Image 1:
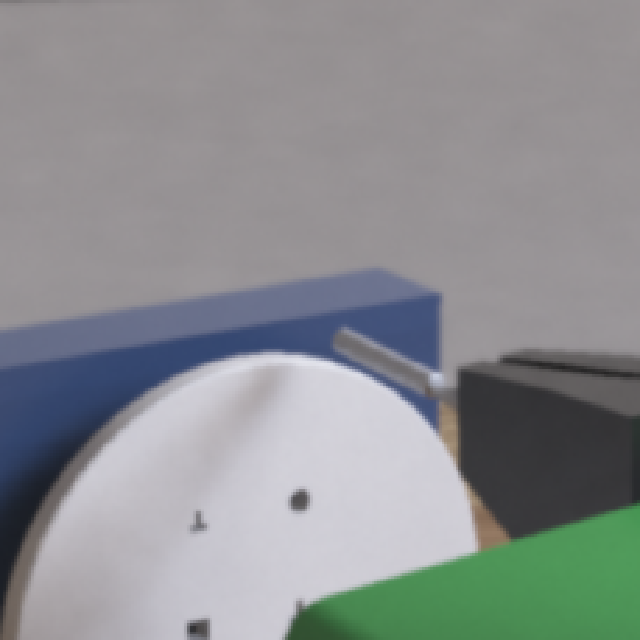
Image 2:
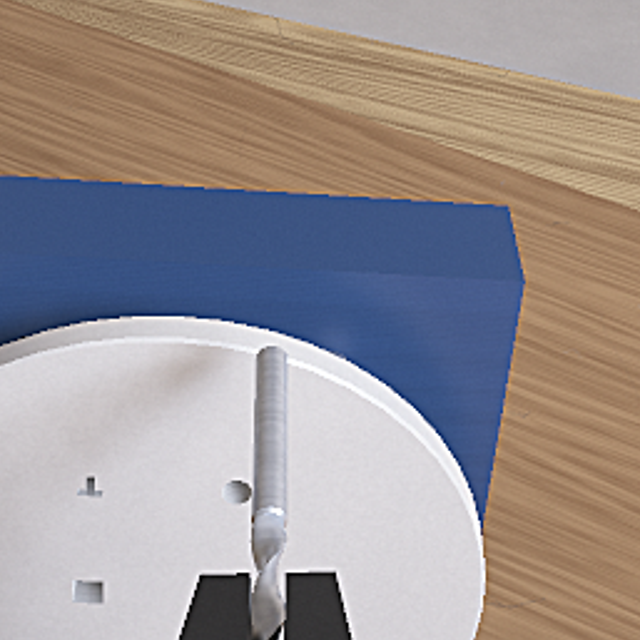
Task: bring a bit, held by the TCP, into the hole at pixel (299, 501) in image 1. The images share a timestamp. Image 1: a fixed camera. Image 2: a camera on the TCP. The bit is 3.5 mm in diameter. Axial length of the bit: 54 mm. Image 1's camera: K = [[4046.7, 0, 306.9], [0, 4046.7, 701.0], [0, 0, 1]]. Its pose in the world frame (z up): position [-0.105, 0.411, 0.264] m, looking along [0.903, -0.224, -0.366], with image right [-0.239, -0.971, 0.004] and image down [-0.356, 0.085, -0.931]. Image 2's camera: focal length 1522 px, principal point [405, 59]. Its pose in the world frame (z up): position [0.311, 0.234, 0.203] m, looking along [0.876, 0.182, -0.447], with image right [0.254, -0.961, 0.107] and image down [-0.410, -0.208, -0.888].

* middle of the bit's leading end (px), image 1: [341, 339]
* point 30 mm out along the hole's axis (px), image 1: [412, 559]
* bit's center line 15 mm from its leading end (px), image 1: [399, 369]
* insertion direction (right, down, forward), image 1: [-0.53, -0.31, 0.79]
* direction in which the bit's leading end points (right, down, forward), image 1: [-0.54, -0.34, 0.77]
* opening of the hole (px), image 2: [236, 492]
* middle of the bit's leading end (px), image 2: [271, 356]
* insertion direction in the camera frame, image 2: [-0.06, -0.45, 0.89]
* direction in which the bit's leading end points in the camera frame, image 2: [-0.07, -0.49, 0.87]
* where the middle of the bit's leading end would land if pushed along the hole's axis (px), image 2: [273, 317]
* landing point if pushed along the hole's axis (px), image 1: [315, 328]

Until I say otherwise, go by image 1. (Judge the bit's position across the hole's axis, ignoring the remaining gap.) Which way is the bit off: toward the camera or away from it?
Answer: Toward the camera, 11.1 mm.

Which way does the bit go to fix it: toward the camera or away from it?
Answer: Away from the camera, 11.1 mm.

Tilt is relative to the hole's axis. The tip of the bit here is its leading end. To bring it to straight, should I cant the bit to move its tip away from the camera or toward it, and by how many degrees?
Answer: Tip away from the camera, 2°

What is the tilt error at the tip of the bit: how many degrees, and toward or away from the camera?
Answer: 2° toward the camera
